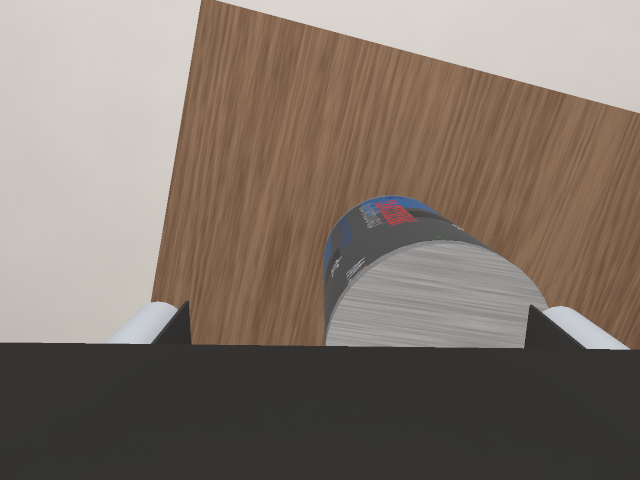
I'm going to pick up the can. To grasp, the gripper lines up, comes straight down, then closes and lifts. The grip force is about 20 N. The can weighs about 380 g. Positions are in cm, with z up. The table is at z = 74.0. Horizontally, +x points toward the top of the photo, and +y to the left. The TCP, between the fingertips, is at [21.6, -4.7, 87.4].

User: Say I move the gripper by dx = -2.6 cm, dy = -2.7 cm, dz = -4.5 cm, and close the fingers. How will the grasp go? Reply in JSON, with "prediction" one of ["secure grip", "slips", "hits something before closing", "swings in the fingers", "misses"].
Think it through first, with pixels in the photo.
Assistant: Open fingertips: [304, 345] and [538, 347]
Their height above the table: 9.0 cm
Way in: clear.
The fingers overlap it by 2.0 cm from their tips.
Width at the pads: 7.3 cm
Once gripped, the pads press on it head-on.
Weight: about 380 g
Center of mass: [407, 294], 0.7 cm horizontally from the middle of where it's gripped
The pads can hold that.
Answer: {"prediction": "secure grip"}

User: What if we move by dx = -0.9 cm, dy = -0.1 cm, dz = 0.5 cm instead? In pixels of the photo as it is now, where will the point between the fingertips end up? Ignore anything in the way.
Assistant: [363, 374]

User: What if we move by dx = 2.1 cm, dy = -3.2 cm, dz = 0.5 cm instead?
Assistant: [496, 259]
